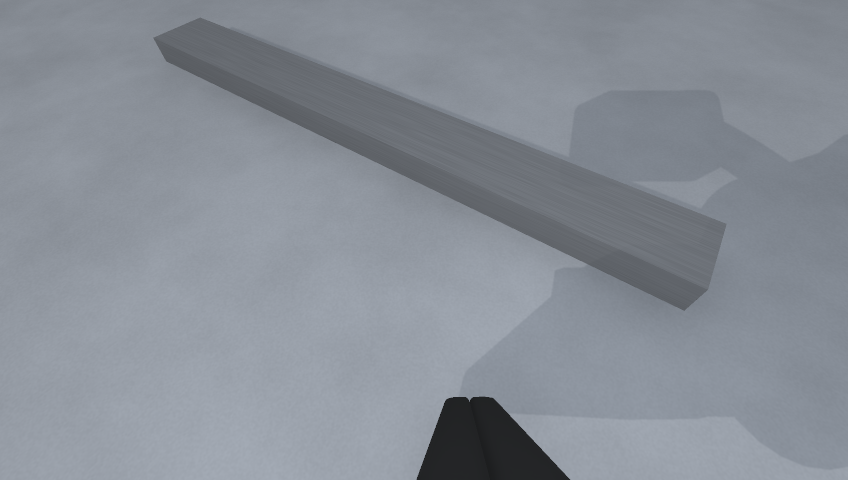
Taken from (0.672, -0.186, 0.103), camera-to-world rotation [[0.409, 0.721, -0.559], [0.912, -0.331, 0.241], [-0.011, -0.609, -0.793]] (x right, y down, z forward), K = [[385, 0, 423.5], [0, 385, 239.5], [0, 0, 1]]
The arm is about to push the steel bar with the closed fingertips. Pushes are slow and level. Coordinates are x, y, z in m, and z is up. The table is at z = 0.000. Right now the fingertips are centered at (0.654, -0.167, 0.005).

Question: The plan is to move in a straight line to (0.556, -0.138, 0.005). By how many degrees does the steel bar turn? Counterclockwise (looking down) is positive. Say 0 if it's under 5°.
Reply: 8

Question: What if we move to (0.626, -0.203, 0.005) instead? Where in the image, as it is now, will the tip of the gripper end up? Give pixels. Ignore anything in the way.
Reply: (294, 362)
